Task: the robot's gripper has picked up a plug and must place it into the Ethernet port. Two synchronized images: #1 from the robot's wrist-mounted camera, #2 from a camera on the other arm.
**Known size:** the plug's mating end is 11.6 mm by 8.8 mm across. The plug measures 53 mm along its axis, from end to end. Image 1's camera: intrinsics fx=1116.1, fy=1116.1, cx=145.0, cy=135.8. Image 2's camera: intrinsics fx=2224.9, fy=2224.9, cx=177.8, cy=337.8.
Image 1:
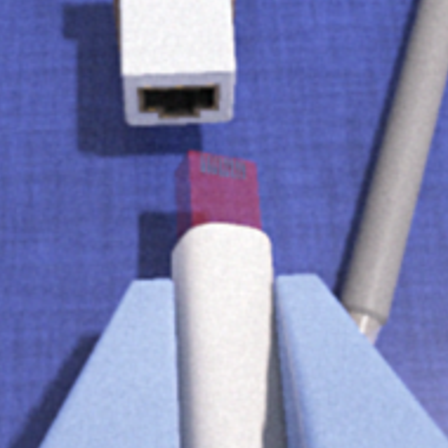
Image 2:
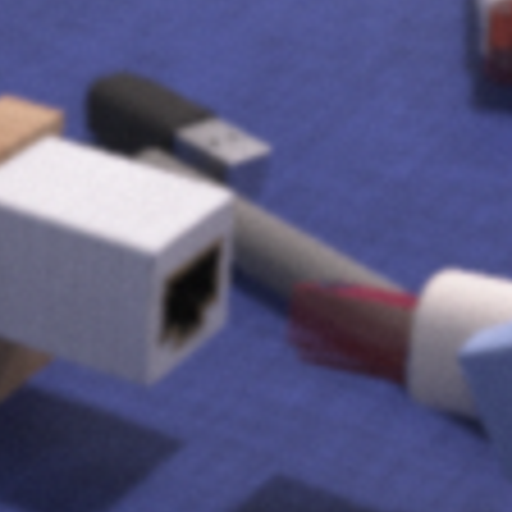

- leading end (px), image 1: (215,166)
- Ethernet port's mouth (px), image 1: (178,98)
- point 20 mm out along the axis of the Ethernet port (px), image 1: (183,207)
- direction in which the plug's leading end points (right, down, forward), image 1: [-0.02, -0.82, 0.57]
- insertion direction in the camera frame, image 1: [-0.02, -0.88, 0.48]
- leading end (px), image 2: (310,310)
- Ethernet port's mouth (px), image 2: (191,290)
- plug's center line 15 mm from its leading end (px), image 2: (433,336)
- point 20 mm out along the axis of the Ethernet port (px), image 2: (351,342)
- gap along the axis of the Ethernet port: 12 mm
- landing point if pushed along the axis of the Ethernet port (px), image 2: (214,279)
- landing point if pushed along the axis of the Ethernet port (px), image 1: (211,100)
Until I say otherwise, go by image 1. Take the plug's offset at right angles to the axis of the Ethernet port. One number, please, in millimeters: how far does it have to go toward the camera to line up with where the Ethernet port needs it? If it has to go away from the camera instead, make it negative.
+1 mm
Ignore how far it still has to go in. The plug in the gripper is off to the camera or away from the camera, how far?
Away from the camera, 1 mm.
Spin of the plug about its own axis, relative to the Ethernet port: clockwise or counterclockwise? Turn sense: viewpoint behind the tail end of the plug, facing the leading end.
clockwise
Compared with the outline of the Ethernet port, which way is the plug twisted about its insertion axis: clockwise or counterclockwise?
It's twisted clockwise.
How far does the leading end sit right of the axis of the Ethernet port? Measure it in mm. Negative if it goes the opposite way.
5
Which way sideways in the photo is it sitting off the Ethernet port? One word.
right
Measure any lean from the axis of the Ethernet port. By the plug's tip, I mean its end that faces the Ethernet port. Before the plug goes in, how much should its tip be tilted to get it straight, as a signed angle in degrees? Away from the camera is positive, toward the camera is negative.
-6.3°
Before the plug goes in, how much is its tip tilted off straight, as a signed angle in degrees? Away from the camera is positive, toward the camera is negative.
+6.3°
